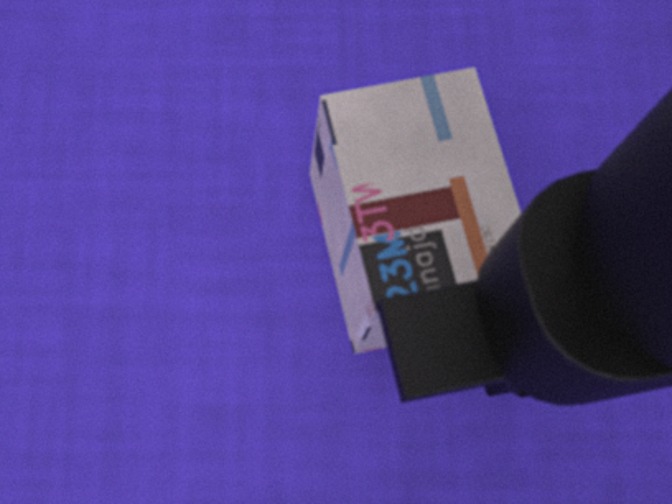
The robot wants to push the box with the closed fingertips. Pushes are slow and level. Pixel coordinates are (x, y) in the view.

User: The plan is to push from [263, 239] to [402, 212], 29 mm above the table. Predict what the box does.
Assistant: It slides along with almost no turn.
